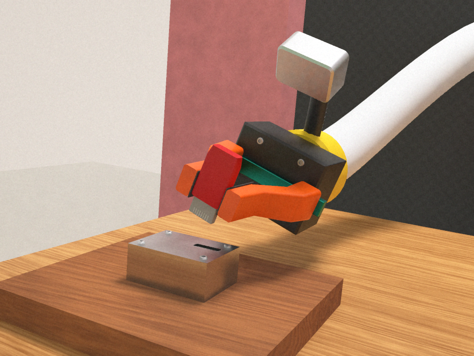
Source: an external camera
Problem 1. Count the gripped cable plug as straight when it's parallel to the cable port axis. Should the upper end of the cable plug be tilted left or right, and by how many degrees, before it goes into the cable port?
Left, 16.6 degrees

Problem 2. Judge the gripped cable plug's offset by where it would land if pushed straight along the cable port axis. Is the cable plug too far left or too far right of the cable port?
left

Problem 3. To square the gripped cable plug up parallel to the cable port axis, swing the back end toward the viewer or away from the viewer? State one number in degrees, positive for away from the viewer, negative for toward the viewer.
+9.7

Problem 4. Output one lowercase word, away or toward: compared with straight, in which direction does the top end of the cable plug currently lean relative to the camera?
toward

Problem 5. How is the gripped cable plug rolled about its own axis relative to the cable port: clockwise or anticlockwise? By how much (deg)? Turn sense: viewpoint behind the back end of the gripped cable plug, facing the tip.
Clockwise, 0.8°

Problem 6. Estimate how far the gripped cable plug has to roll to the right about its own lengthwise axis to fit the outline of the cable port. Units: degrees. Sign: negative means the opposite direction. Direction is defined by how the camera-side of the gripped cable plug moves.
+0.8

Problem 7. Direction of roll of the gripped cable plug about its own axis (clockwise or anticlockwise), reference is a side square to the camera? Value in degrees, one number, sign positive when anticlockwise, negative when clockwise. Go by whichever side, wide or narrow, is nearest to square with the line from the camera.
-25.4
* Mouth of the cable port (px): [207, 247]
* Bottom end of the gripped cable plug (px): [201, 216]
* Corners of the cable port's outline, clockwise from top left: [192, 245], [197, 243], [221, 249], [217, 251]
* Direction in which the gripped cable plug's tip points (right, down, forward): [-0.37, 0.88, 0.30]
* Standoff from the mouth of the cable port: 17.8 mm
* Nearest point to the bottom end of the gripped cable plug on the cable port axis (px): [209, 218]
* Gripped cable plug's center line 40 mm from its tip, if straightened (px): [206, 148]
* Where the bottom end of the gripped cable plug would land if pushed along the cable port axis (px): [199, 245]
